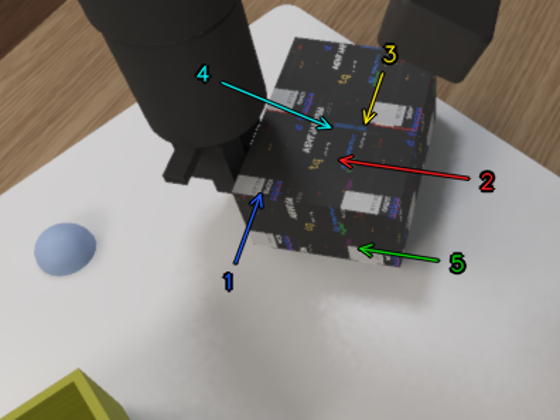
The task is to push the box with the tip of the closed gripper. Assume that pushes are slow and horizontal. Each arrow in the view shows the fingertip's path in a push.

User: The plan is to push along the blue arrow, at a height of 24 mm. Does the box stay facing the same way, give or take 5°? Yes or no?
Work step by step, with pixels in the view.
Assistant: The push goes from [235, 263] to [260, 194].
In the view, it goes mostly up.
The center of mass is at [346, 148].
The push's line passes left of the center of mass.
Pushing up, left of the center of mass, turns it clockwise.
Answer: No
